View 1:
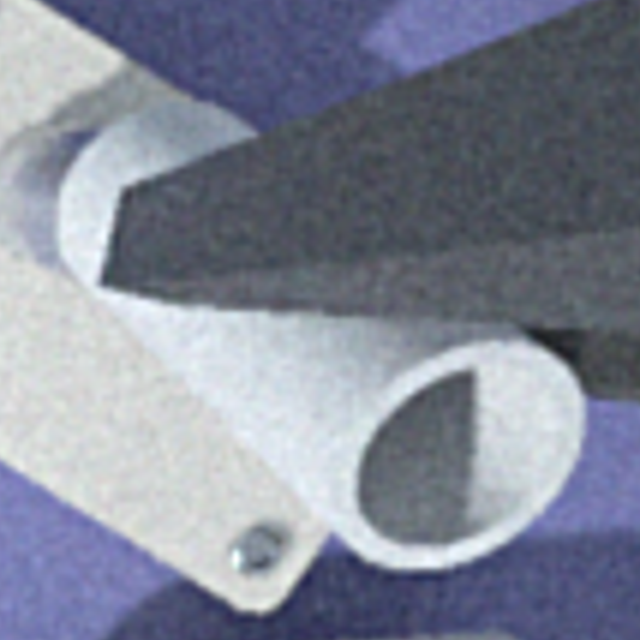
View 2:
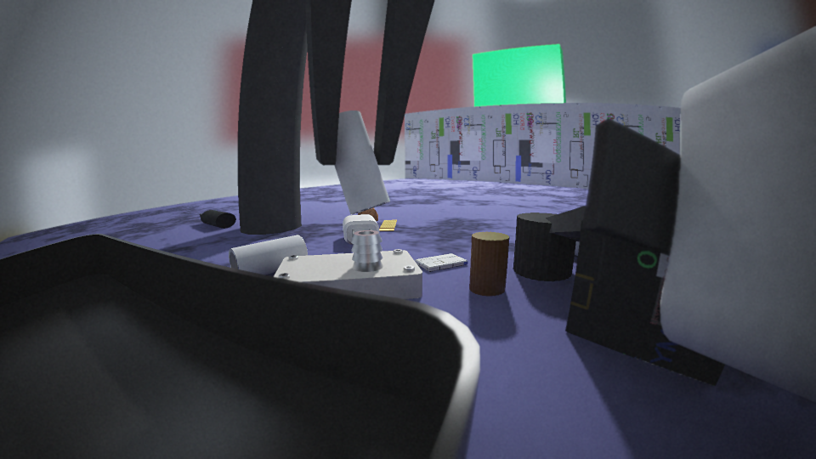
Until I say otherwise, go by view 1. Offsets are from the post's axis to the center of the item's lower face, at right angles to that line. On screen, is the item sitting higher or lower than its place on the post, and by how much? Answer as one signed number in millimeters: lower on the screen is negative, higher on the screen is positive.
+2 mm
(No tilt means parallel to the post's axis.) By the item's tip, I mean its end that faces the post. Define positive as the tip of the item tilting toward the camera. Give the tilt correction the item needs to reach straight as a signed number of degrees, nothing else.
-13.7
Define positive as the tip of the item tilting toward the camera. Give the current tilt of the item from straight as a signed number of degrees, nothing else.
13.7
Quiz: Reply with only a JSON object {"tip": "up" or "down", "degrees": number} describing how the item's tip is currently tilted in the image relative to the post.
{"tip": "up", "degrees": 14.1}
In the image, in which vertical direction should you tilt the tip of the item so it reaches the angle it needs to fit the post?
Down
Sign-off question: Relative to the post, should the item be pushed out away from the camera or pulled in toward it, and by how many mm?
Out away from the camera, 2 mm
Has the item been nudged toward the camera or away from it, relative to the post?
Toward it
